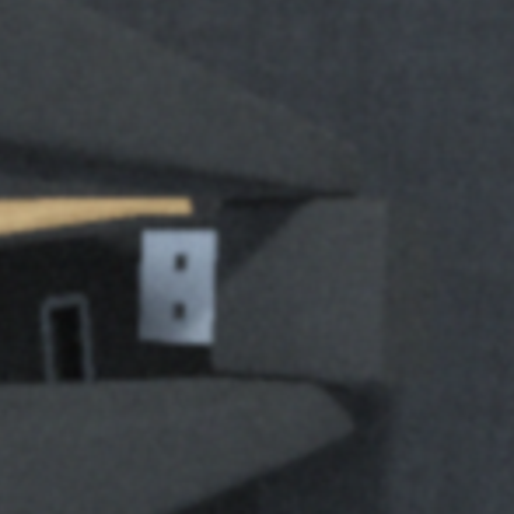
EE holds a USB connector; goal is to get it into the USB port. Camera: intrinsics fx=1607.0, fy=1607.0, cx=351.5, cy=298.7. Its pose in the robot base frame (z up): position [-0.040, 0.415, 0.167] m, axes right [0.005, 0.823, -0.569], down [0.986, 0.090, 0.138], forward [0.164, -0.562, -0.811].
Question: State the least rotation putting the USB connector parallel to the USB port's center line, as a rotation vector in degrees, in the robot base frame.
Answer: [0, 0, 0]
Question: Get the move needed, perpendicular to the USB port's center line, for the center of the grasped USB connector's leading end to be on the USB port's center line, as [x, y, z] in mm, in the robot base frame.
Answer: [8.0, 0.5, 4.8]
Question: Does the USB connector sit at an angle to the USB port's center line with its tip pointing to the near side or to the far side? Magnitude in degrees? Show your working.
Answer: If it were straight, the USB connector would be seen about 48° from end-on
It's seen about 48° from end-on
Its tail end leans 48 - 48 = 0°
=> 0 degrees
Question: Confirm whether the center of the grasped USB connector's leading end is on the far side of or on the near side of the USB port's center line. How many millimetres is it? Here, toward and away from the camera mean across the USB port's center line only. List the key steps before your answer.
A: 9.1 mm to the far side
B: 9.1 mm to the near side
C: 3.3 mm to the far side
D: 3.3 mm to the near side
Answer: Tip at (153, 285), USB port at (68, 360)
Gap along the axis ≈ 9.2 mm
Pushed straight in, it lands at (93, 284)
Its miss has a component of 20.7 px to the far side
Scale that way ≈ 6.31 px/mm
Offset = 20.7 / 6.31 = 3.3 mm
=> C
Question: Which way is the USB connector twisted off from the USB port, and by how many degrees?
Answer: Clockwise, 9°
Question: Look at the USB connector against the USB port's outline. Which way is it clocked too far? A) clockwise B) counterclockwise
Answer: A
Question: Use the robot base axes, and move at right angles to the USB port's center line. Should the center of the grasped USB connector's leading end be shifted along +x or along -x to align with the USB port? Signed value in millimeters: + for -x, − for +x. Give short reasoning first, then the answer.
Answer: Move toward the bottom of the picture ≈ 8.7 mm, along [0.98, 0.06, 0.18]
Move to the far side ≈ -3.3 mm, along [0.18, 0.01, -0.98]
x: 8.7 × 0.98 + -3.3 × 0.18 = 7.9 mm
=> -7.9
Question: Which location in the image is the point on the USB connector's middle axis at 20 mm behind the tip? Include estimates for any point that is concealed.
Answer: (299, 290)
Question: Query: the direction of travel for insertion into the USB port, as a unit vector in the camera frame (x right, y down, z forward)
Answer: [-0.82, -0.03, 0.57]
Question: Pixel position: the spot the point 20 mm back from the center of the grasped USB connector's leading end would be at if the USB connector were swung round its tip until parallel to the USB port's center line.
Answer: (299, 290)
